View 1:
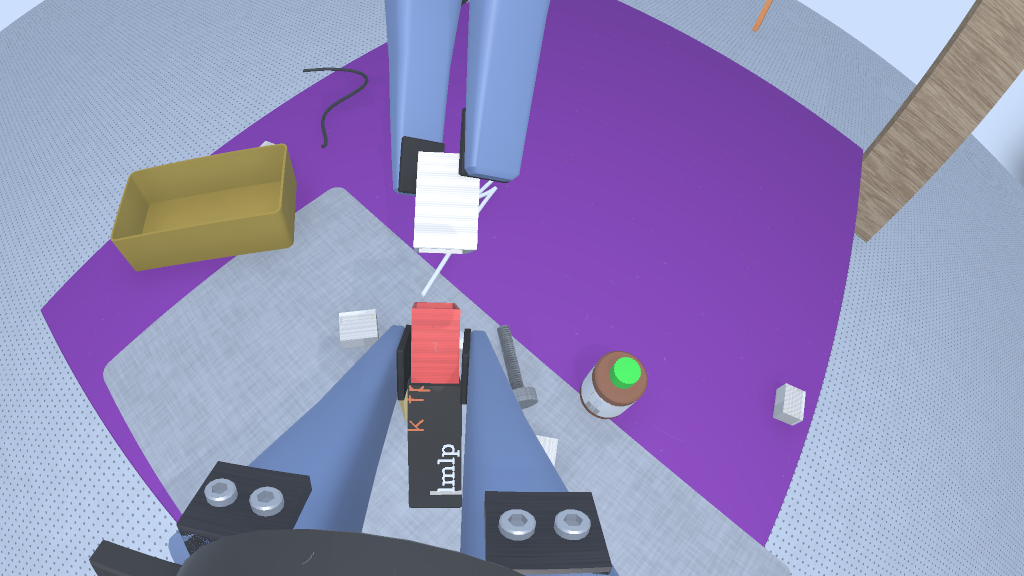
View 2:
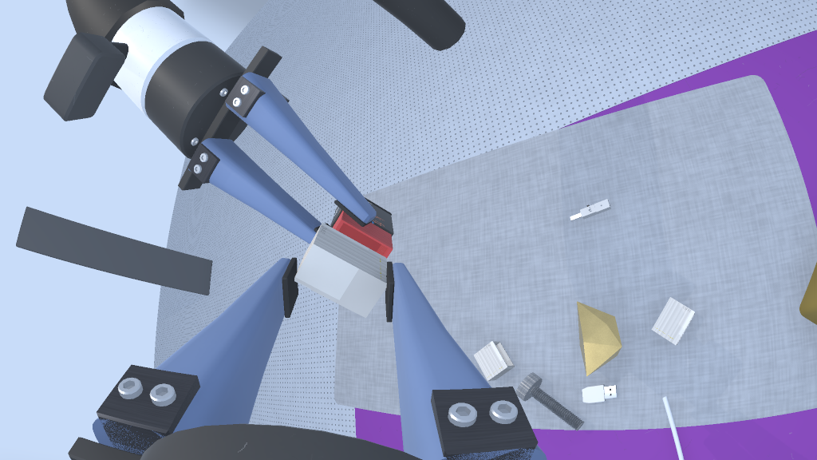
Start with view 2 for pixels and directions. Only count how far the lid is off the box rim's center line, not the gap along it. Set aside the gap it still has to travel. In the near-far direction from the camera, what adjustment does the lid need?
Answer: Move it farther from the camera.
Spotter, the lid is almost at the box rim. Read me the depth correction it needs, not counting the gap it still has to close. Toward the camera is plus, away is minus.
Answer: -0.9 mm
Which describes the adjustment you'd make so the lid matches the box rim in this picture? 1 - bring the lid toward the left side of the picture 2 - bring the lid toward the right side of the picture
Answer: 2
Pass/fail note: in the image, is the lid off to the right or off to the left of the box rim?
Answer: Off to the left
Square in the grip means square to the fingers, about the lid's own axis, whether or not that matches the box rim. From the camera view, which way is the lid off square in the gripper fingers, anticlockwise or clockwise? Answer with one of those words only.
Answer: clockwise
